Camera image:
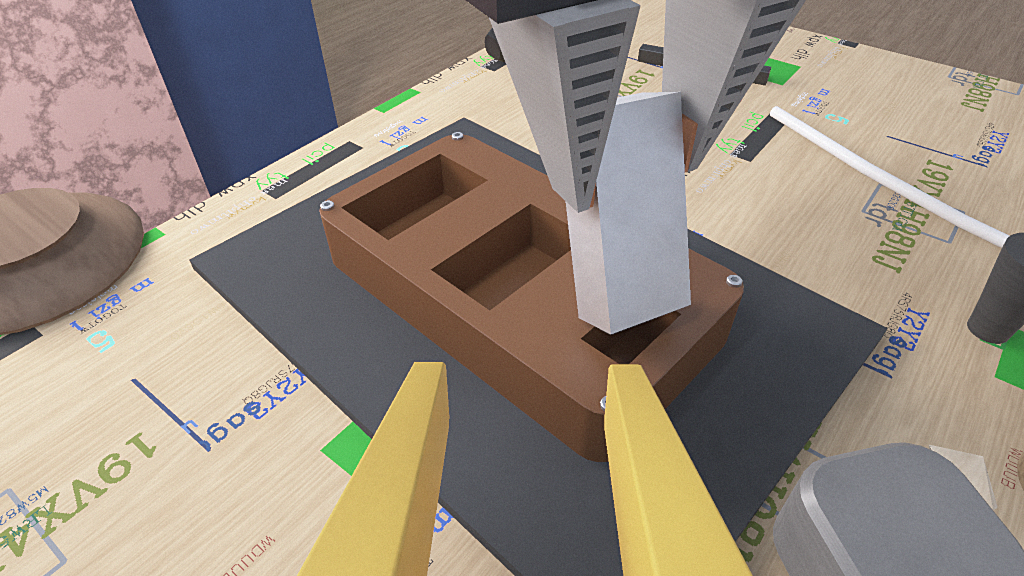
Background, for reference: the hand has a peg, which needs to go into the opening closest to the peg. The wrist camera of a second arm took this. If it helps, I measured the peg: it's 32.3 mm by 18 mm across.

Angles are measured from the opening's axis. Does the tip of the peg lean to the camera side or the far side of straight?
It leans to the camera side, by 22°.
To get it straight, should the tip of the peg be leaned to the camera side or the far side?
Lean it 22° to the far side.
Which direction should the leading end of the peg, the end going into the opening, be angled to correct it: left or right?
left
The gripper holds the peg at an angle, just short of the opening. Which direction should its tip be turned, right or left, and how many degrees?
Left, 14 degrees
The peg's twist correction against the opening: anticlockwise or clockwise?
The twist correction is anticlockwise.
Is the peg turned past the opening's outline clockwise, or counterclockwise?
clockwise
